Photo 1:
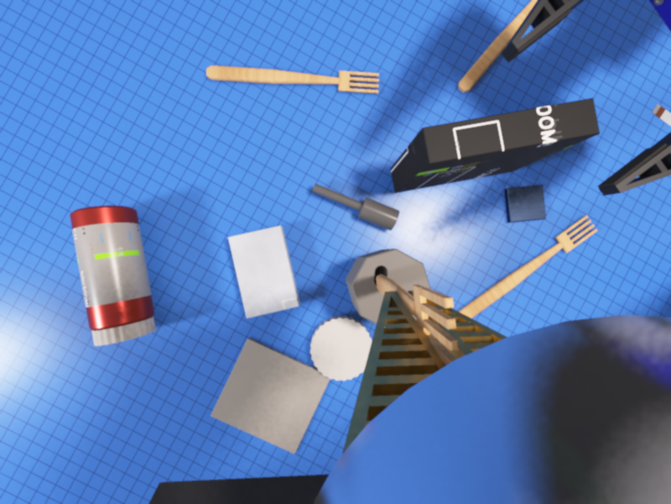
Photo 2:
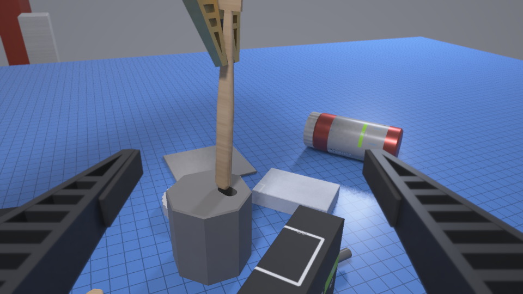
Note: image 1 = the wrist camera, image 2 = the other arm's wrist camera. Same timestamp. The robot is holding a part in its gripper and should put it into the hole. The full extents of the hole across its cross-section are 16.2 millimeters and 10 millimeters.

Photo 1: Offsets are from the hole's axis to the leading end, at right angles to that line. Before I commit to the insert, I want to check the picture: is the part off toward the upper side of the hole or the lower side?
It's off toward the lower side in the picture.
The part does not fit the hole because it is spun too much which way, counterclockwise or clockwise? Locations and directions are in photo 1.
counterclockwise
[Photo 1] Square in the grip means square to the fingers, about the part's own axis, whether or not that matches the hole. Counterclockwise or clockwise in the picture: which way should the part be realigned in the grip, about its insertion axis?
clockwise
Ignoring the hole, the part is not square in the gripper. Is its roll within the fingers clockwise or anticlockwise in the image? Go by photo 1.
Anticlockwise
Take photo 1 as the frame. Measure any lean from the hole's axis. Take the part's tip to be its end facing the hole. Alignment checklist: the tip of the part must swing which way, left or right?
left
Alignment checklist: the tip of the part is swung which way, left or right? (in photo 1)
right
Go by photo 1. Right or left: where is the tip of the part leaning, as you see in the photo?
right
